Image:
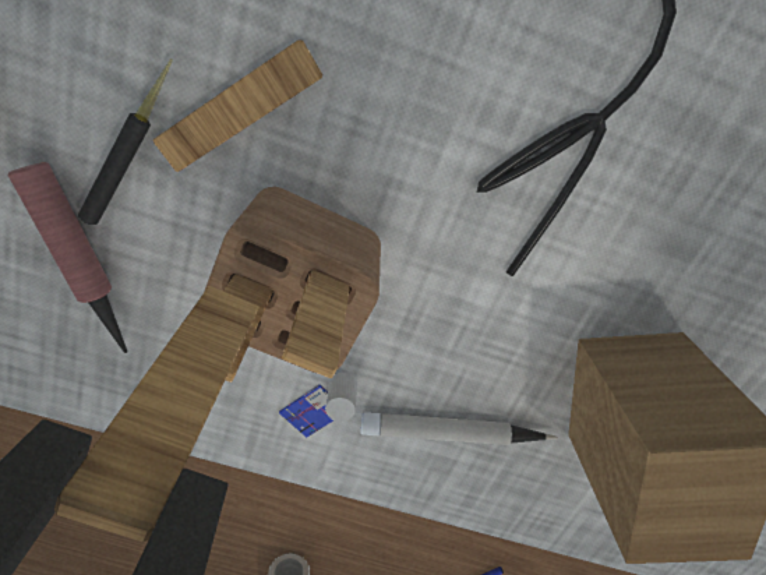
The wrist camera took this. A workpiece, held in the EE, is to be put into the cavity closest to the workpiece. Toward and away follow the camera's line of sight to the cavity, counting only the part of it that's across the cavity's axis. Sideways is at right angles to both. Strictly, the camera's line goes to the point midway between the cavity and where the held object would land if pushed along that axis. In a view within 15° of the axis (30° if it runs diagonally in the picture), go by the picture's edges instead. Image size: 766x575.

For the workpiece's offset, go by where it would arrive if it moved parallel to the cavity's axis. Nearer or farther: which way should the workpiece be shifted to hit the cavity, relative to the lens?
Farther

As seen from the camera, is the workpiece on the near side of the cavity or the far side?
near

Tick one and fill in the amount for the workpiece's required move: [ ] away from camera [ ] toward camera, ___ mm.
Away from camera, 1.7 mm

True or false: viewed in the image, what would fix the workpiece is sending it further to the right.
True

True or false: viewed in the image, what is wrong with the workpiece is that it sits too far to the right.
False
